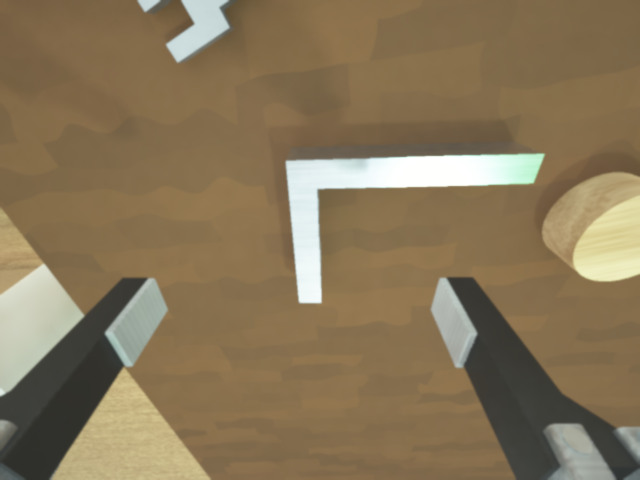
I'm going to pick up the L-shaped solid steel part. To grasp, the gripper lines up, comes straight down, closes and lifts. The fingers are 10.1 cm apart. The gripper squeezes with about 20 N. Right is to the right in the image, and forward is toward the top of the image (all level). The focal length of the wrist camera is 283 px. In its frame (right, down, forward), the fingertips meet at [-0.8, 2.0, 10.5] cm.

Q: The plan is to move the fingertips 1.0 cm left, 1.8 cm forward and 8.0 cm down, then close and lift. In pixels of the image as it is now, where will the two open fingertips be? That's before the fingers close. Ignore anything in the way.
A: [203, 174] and [378, 173]

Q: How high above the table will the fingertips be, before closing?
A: 1.7 cm

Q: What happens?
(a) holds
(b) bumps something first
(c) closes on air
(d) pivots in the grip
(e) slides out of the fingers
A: b

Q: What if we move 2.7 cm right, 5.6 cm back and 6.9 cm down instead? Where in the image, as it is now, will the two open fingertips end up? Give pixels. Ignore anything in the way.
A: [274, 284] and [423, 284]
